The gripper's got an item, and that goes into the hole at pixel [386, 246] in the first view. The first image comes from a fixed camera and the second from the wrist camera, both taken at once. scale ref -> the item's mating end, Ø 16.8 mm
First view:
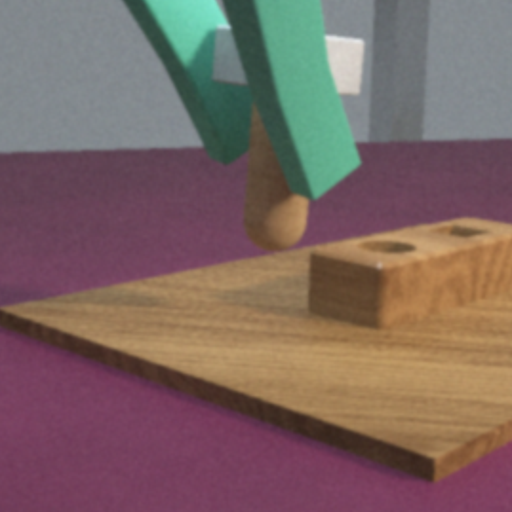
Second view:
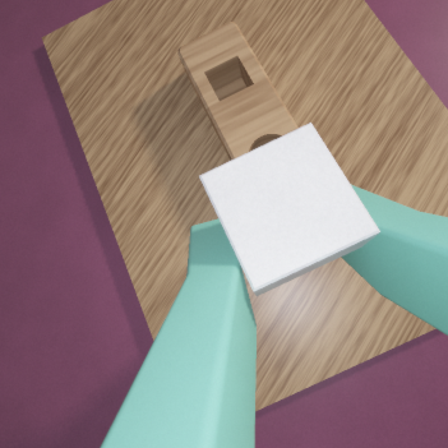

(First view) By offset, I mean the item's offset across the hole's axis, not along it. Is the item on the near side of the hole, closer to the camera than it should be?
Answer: Yes

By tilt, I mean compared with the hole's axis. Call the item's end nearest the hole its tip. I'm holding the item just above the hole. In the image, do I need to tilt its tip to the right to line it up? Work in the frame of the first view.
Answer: Yes

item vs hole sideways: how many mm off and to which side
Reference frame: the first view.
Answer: 31.8 mm, left

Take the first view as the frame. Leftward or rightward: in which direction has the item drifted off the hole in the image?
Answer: Leftward
